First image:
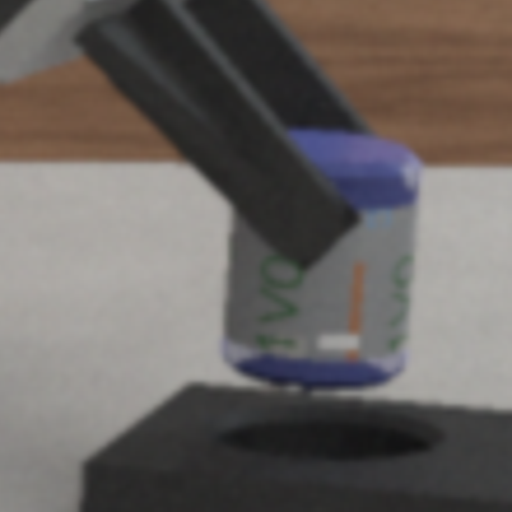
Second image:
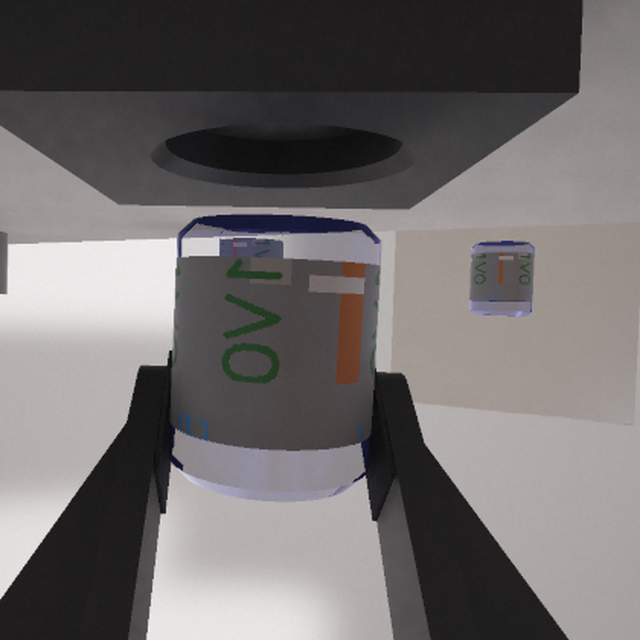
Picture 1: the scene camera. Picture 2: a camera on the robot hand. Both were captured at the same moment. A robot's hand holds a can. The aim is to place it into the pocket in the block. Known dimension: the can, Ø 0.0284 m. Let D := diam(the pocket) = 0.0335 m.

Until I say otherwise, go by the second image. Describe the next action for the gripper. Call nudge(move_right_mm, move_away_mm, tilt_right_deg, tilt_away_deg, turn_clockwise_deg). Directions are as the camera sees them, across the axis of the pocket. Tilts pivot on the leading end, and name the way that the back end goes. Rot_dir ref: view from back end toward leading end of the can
nudge(0.1, 2.3, 1, -2, 0)
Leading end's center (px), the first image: [312, 372]
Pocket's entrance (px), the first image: [324, 431]
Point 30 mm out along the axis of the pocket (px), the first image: [333, 240]
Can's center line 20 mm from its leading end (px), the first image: [322, 244]
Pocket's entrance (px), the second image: [281, 162]
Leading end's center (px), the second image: [278, 224]
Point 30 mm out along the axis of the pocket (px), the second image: [275, 370]
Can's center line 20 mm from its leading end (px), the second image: [272, 365]
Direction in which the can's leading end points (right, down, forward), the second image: [0.04, -1.00, -0.06]
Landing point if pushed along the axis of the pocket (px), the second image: [280, 159]
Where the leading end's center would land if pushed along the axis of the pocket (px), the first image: [310, 430]
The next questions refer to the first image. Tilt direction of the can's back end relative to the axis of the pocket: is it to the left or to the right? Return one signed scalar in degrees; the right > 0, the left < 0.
2
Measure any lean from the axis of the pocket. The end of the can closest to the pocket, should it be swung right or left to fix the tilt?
It should be swung right.
